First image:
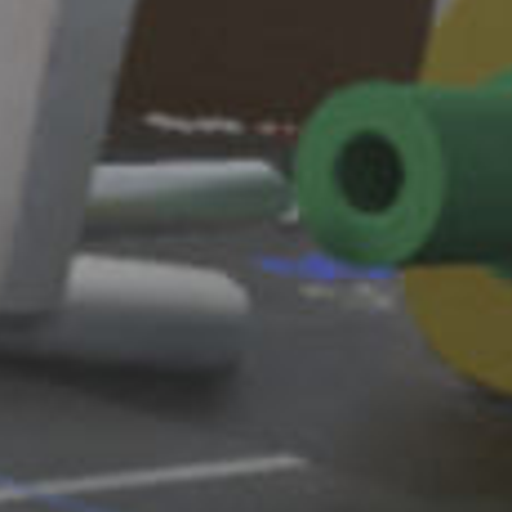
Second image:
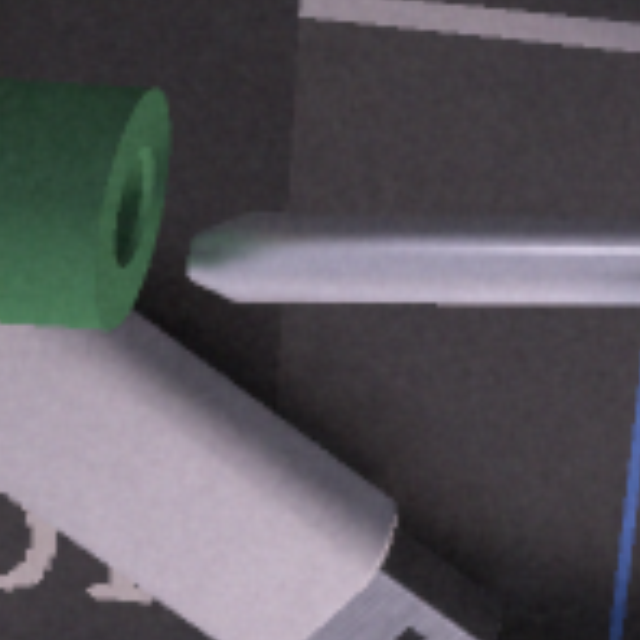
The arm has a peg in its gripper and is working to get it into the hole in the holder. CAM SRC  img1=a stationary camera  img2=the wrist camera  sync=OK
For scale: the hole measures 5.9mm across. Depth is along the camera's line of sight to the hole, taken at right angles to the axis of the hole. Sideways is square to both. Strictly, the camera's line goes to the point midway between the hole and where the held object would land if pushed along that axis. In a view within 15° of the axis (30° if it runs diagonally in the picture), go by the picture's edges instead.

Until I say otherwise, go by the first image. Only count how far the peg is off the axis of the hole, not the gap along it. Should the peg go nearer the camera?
Yes

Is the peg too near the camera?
No

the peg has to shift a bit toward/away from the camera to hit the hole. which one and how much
toward, 5.9 mm

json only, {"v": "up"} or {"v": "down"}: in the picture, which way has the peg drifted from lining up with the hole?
{"v": "down"}

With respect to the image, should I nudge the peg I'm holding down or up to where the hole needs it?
up

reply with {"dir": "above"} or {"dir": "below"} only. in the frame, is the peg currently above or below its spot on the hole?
{"dir": "below"}

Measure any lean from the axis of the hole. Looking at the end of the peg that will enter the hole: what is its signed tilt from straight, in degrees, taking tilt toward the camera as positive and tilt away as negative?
-4°

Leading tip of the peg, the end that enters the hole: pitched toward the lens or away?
Away

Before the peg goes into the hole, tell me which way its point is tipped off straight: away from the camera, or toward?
Away
